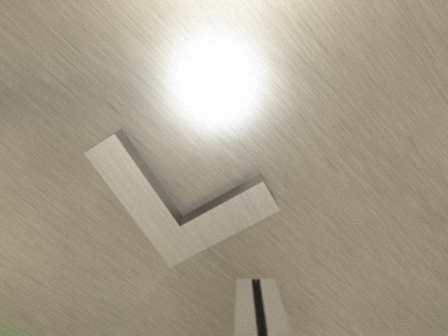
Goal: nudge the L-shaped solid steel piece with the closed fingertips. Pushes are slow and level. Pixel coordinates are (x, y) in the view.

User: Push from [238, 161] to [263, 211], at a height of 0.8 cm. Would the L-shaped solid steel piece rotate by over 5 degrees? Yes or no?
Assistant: Yes
